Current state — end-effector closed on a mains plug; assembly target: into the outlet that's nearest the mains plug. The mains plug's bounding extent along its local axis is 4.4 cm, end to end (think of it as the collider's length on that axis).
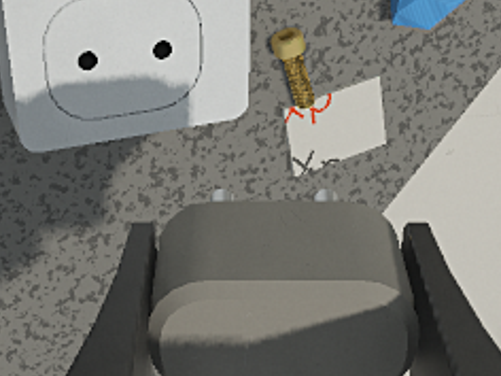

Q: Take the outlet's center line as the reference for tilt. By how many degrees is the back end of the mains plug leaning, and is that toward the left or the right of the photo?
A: 21°, toward the left.
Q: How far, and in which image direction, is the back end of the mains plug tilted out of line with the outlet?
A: 21° to the left
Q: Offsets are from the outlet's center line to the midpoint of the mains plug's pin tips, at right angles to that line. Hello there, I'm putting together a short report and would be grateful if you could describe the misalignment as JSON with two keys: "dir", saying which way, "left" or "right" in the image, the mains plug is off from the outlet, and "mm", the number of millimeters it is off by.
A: {"dir": "right", "mm": 6}
